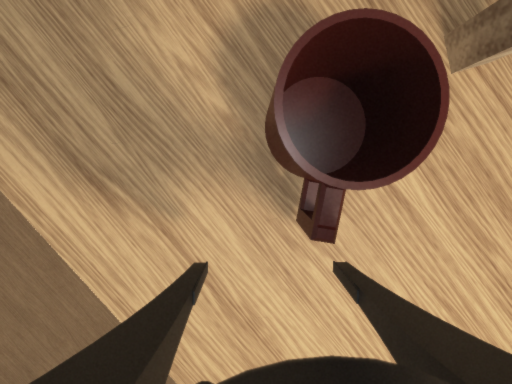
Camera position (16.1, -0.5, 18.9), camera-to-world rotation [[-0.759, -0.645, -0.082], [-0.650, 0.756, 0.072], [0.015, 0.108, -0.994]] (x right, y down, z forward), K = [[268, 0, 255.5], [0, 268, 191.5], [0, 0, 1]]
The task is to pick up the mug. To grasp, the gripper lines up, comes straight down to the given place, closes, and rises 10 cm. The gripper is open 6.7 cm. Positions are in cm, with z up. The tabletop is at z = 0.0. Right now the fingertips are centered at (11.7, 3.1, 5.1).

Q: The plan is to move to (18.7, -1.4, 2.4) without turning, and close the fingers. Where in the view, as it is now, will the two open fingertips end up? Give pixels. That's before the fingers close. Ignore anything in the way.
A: (172, 121) and (283, 122)

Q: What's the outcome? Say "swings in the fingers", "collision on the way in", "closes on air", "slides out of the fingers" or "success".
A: success

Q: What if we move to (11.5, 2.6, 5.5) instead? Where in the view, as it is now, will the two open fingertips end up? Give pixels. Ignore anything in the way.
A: (215, 266) and (343, 265)

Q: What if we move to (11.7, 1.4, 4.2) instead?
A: (229, 238) and (348, 238)

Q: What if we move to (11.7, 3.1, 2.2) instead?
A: (215, 249) and (319, 249)

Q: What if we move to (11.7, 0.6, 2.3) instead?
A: (240, 221) and (346, 220)
